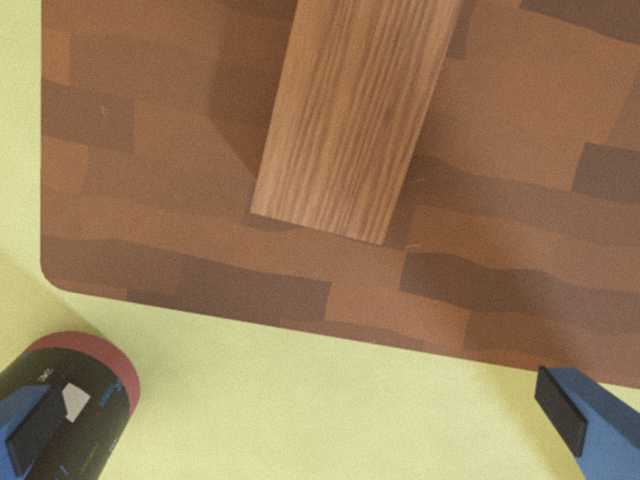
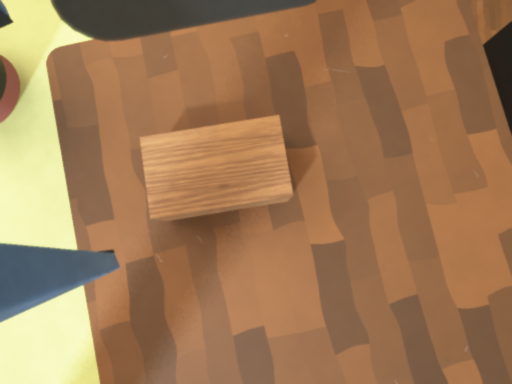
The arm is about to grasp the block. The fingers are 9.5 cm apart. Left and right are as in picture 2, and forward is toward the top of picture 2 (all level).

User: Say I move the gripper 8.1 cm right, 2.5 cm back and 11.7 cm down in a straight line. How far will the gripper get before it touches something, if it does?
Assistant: About 11.0 cm
